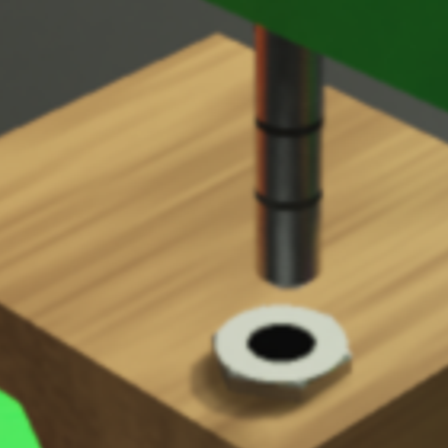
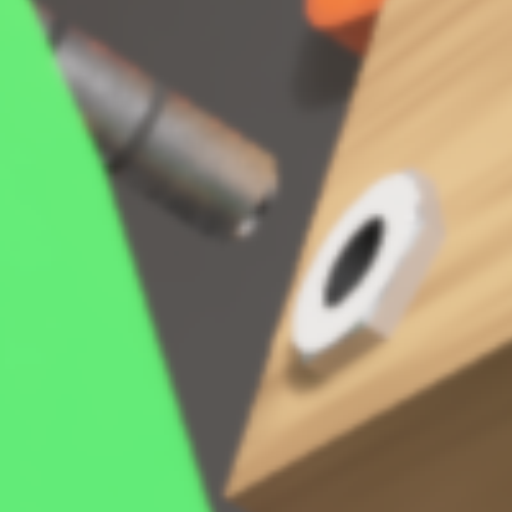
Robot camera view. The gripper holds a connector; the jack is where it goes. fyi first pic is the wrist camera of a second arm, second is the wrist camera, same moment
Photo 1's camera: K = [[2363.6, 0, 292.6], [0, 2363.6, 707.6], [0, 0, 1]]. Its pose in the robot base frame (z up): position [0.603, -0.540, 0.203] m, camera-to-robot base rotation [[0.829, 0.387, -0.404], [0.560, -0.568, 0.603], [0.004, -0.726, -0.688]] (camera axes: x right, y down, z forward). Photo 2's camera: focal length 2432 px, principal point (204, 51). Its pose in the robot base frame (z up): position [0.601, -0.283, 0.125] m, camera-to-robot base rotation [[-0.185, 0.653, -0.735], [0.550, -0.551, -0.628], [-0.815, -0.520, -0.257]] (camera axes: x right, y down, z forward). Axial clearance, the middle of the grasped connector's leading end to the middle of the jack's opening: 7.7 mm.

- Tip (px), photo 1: (288, 277)
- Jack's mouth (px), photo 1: (281, 343)
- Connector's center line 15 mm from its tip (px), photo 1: (289, 135)
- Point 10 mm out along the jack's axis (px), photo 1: (281, 255)
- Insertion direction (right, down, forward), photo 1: [0.00, 0.73, 0.69]
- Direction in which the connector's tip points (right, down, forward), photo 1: [-0.01, 0.74, 0.68]
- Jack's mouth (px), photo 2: (353, 262)
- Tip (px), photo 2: (254, 207)
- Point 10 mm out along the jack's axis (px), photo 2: (225, 182)
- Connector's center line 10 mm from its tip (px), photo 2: (123, 122)
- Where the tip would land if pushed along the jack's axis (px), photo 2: (354, 268)
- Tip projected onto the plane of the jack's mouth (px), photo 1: (288, 344)
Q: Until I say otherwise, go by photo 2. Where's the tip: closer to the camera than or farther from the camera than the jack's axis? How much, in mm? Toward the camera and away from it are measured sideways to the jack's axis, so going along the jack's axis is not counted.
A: 1 mm closer
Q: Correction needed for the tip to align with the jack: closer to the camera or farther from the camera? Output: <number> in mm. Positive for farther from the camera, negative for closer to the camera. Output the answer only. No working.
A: +1
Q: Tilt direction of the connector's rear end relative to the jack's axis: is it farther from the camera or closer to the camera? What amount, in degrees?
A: 0°
